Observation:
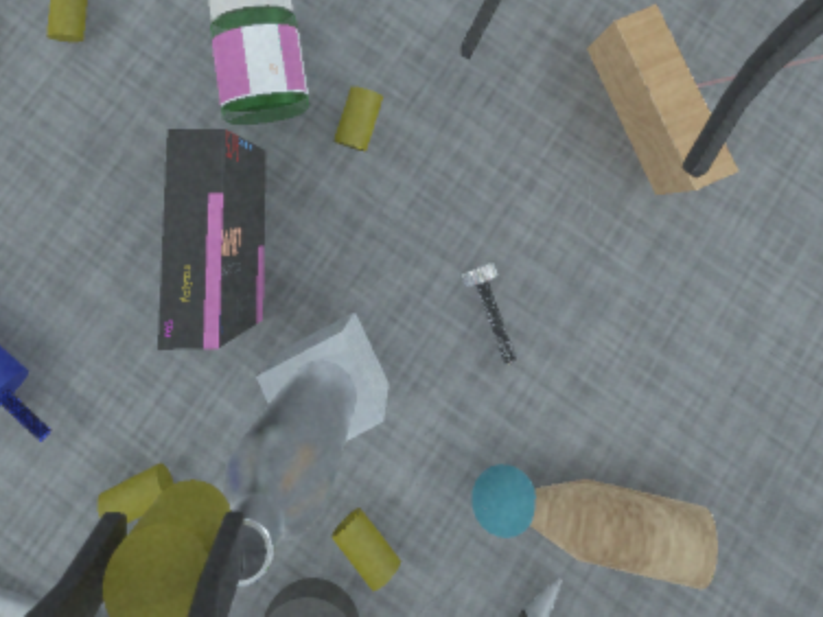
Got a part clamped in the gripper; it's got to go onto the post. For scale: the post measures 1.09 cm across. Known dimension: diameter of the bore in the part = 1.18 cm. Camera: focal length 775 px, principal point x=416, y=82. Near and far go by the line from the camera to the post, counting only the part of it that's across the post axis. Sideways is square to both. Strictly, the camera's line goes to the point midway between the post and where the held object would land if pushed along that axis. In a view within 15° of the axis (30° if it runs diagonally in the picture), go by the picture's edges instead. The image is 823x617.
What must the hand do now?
Swing the part's rear end 2.9 degrees left and 5.5 degrees farther from the camera, pivoting on its leading end. Shift the part 9.9 mm right and 0.6 mm farther from the camera. Then push it straight on.

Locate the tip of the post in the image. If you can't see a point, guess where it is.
x=240, y=552

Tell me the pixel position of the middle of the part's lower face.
x=189, y=526

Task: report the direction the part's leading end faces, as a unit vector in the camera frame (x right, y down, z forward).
[-0.10, 0.24, 0.97]

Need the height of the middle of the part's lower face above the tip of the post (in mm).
4.4

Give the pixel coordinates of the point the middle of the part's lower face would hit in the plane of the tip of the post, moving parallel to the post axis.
x=196, y=516
